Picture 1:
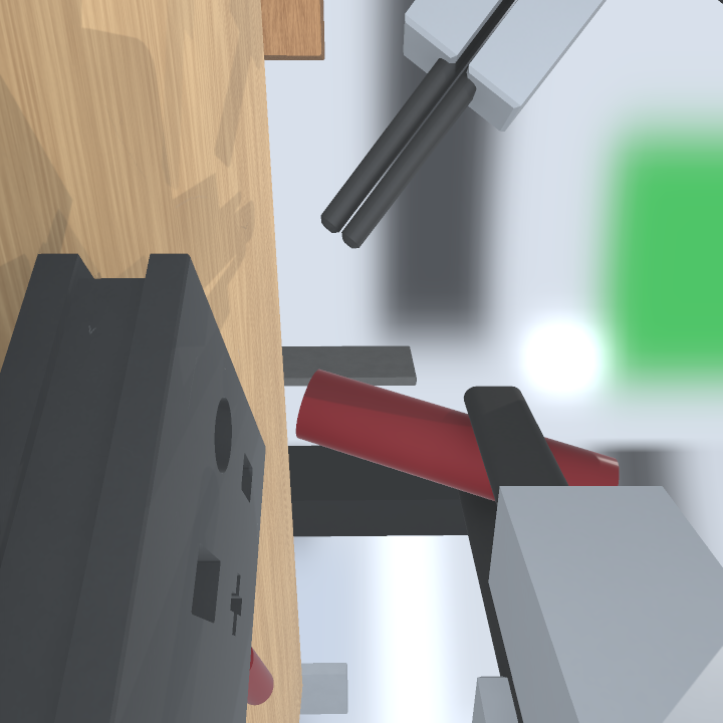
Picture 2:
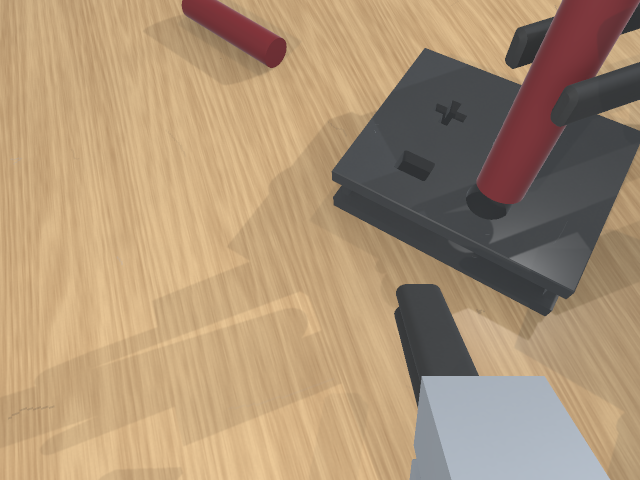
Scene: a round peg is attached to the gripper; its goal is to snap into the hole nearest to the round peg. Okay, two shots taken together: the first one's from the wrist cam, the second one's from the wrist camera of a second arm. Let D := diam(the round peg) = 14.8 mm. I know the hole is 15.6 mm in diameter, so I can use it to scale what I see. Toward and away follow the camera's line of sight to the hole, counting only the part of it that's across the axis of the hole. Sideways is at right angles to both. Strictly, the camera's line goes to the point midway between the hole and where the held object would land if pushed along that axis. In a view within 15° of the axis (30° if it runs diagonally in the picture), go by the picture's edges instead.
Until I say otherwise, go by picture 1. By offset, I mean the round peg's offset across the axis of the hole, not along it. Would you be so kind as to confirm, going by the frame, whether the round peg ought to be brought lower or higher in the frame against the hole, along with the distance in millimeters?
Lower, 6 mm
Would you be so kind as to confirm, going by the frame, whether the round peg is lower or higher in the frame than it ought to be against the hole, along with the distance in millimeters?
Higher, 6 mm
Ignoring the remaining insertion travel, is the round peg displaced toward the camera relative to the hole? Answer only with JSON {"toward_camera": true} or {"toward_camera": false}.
{"toward_camera": false}
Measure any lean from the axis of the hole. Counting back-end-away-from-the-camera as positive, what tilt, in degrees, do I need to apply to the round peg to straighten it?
8 degrees
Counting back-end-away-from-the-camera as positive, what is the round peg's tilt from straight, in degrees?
-8 degrees
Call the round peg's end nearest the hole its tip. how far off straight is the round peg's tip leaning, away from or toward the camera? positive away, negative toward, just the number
+8°
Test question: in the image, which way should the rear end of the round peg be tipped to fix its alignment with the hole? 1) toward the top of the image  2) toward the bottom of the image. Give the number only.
1
